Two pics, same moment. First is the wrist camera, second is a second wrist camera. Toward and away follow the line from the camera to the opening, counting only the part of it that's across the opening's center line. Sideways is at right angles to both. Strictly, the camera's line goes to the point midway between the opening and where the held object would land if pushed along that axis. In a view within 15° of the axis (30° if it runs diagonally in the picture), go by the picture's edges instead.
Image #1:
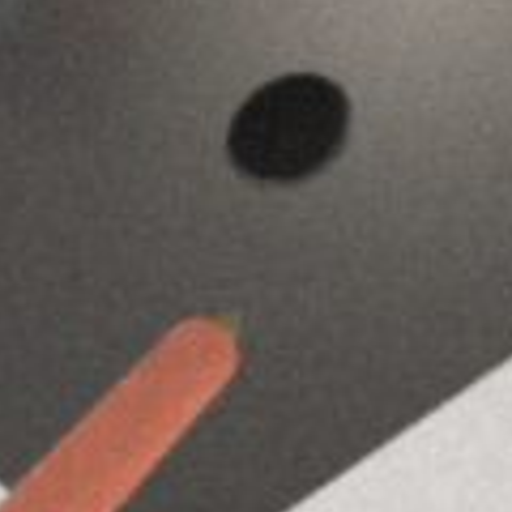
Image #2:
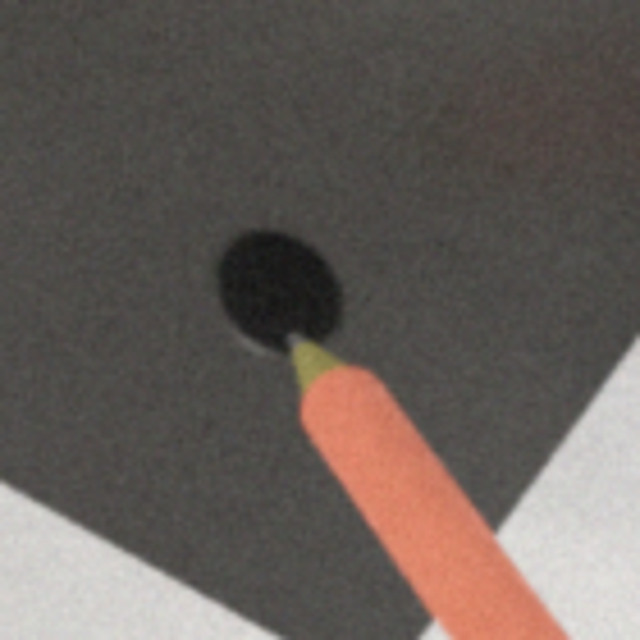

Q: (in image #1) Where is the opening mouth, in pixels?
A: (288, 132)

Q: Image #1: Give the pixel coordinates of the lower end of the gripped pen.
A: (238, 313)

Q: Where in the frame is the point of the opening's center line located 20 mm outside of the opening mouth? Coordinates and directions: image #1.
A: (320, 218)

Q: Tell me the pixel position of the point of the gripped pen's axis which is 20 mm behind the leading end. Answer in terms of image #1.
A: (177, 379)

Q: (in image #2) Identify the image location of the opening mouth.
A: (277, 297)

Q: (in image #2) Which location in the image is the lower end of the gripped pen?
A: (294, 337)

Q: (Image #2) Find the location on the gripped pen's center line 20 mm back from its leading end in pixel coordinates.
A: (373, 448)

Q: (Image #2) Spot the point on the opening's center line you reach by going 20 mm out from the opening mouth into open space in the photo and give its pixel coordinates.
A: (238, 371)

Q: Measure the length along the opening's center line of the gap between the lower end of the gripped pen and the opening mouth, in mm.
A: 29

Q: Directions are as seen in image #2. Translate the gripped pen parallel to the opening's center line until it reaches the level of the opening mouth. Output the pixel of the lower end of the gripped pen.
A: (344, 231)

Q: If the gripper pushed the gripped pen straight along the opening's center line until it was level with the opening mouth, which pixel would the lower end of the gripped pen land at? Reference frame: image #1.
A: (203, 183)

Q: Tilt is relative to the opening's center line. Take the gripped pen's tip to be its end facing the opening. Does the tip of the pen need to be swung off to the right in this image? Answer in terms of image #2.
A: Yes.

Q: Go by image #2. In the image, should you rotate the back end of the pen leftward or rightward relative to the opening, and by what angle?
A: Leftward, 28°

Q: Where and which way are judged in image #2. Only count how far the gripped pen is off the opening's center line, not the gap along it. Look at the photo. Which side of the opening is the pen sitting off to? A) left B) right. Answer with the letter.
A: B

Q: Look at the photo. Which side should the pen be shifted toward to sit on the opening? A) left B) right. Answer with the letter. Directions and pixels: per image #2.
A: A

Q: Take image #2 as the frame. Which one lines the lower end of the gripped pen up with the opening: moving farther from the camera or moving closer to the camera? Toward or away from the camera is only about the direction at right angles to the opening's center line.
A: farther
